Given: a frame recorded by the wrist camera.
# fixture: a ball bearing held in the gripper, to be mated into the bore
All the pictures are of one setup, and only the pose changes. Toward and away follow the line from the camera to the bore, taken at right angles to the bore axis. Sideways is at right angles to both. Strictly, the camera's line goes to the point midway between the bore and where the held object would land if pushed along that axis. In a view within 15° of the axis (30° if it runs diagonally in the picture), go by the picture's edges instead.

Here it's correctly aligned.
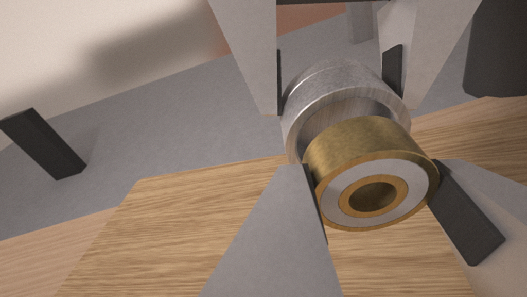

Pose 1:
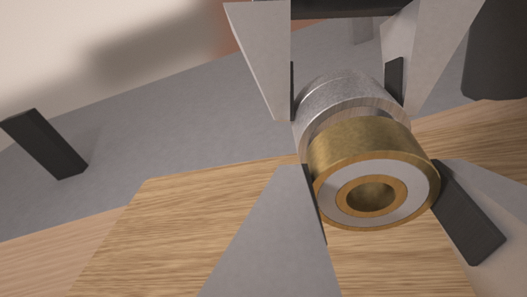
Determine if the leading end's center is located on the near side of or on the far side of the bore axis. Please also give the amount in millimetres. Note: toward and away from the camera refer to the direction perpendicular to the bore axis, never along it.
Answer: 10 mm to the near side
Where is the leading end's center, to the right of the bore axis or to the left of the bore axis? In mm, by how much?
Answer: 1 mm left
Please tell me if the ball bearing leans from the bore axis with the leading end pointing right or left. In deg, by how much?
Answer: 5° right
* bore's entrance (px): (352, 146)
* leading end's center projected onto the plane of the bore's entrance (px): (343, 131)

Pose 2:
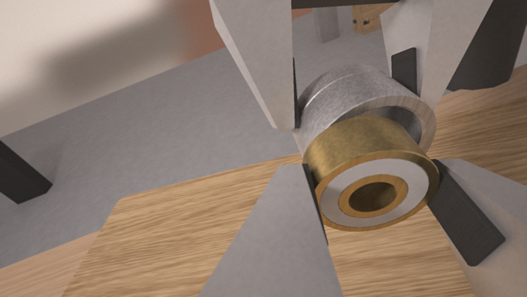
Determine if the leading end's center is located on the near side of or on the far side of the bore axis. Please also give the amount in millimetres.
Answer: 6 mm to the near side
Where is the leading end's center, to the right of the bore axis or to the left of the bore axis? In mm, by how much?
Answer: 7 mm left
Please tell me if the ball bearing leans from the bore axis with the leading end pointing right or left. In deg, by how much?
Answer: 6° right
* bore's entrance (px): (371, 153)
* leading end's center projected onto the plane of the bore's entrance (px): (350, 155)

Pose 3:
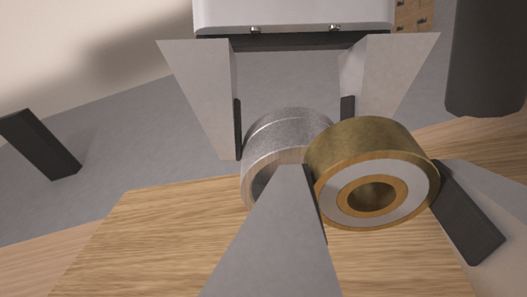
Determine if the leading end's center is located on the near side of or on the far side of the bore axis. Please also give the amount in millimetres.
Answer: 11 mm to the near side
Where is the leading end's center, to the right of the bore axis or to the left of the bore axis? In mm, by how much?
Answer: 26 mm right
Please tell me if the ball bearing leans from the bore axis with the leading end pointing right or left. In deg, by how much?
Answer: 3° right
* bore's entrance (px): (298, 191)
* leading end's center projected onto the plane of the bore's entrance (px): (355, 158)

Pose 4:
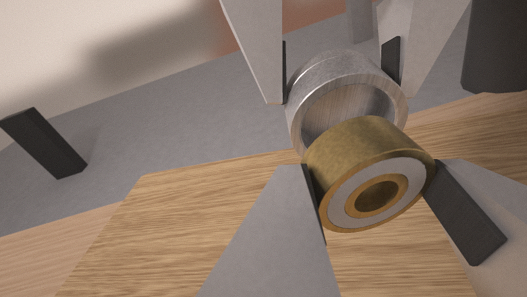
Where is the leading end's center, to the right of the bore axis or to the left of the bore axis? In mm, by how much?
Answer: 5 mm left
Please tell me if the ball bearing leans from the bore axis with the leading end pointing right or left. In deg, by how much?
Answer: 10° left
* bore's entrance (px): (347, 128)
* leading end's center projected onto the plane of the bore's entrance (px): (335, 130)

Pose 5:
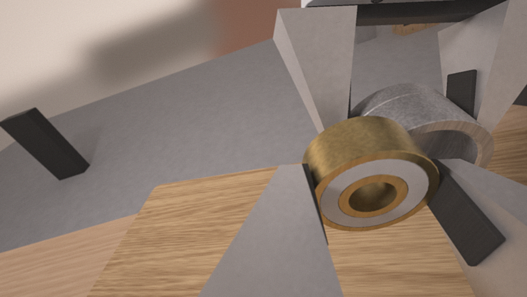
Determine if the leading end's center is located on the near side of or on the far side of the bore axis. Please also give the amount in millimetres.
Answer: 25 mm to the near side
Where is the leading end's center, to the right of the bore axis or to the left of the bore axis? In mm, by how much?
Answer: 19 mm left
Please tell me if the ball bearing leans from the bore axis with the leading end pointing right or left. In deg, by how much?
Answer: 0°
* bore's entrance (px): (421, 172)
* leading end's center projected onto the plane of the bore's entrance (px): (353, 159)

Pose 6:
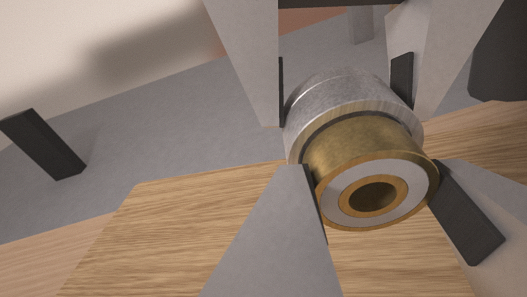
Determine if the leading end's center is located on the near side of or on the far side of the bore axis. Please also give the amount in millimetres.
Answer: 0 mm
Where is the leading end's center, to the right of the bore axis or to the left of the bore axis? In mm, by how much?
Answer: 0 mm
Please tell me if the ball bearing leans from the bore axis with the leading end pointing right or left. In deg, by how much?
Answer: 0°
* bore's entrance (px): (353, 158)
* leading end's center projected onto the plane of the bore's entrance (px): (353, 158)

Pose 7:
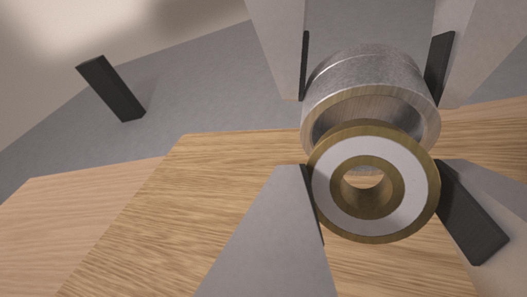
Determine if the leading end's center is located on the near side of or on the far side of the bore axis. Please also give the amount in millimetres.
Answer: 5 mm to the far side
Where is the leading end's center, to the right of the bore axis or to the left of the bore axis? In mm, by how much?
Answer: 2 mm left
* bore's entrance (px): (363, 138)
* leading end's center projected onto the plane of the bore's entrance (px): (359, 147)
